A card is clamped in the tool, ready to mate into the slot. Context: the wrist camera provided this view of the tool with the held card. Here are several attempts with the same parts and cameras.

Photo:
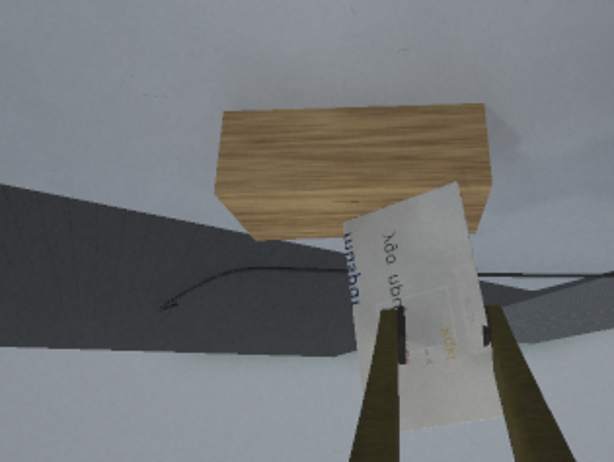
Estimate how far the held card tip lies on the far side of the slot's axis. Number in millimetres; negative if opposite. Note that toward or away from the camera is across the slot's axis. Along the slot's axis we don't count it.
-4
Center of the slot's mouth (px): [397, 200]
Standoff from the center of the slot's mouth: 3 mm

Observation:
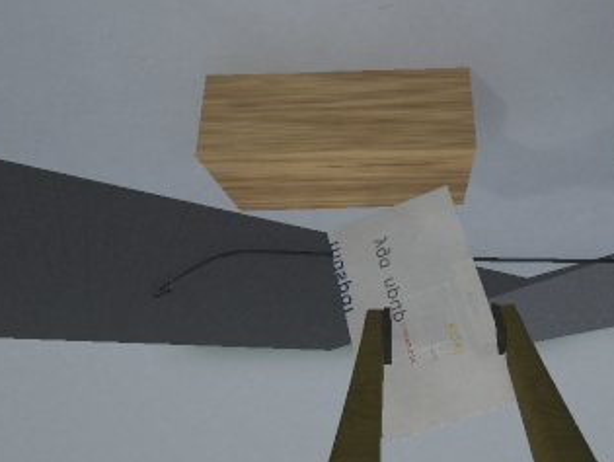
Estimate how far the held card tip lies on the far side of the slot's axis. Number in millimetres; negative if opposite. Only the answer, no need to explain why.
7
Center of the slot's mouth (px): [381, 165]
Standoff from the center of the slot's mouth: 17 mm

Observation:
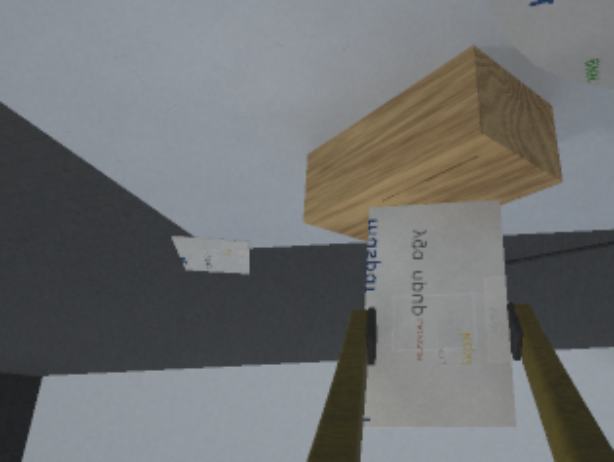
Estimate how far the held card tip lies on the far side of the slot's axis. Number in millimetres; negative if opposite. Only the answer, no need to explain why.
4
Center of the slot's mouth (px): [425, 180]
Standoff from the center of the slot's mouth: 9 mm

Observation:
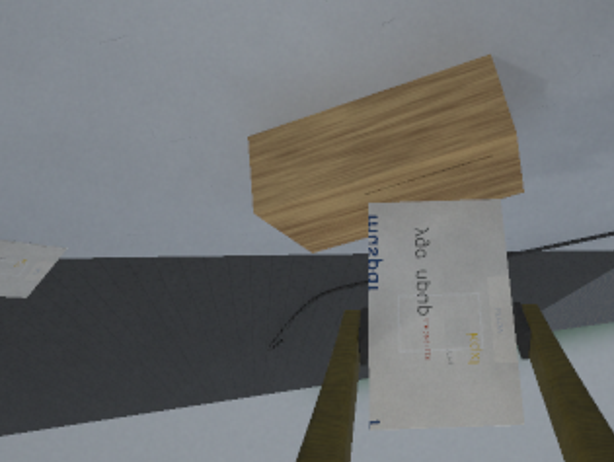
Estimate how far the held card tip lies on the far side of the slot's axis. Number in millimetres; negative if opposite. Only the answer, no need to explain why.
4
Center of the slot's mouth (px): [427, 175]
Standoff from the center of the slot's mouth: 10 mm

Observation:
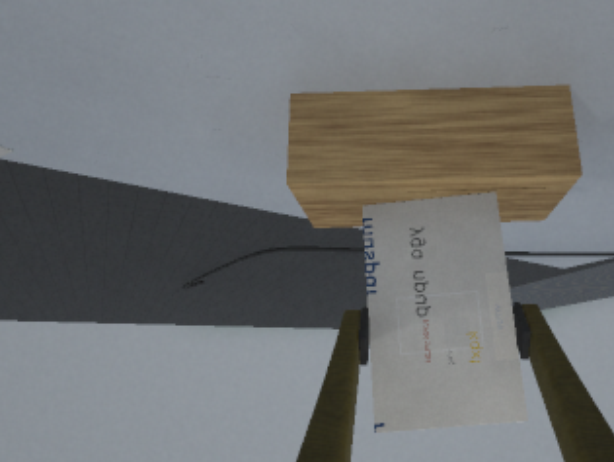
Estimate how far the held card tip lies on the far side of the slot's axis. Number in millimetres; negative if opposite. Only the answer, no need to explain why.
3
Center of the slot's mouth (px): [476, 189]
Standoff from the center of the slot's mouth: 1 mm

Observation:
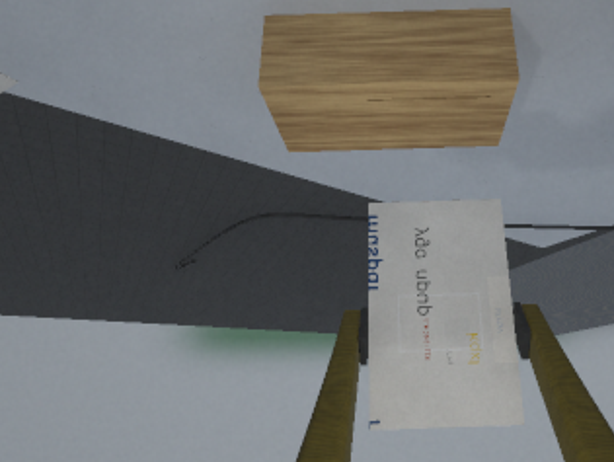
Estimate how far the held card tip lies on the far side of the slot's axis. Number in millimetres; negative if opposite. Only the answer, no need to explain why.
0
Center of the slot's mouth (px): [428, 98]
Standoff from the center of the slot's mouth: 50 mm

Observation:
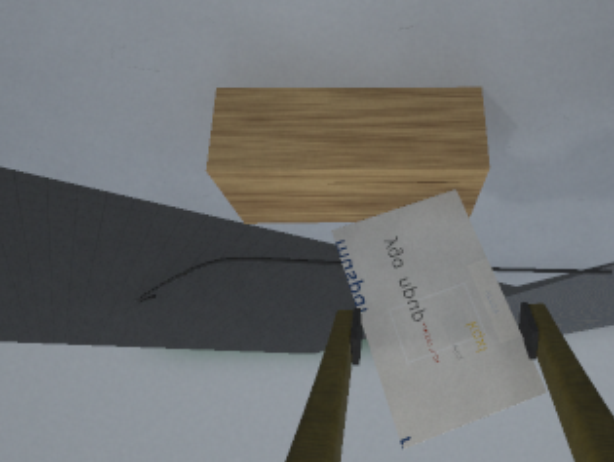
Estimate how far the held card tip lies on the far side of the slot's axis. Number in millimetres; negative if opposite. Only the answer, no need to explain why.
3
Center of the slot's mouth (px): [393, 182]
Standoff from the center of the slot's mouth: 11 mm

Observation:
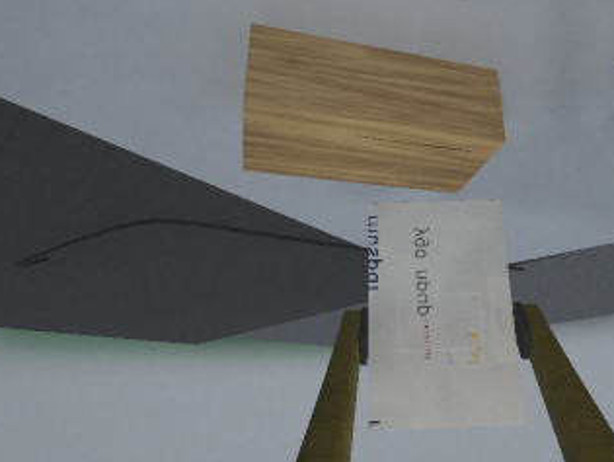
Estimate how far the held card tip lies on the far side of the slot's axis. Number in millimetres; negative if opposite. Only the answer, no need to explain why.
-4
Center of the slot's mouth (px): [415, 144]
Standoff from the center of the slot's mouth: 30 mm
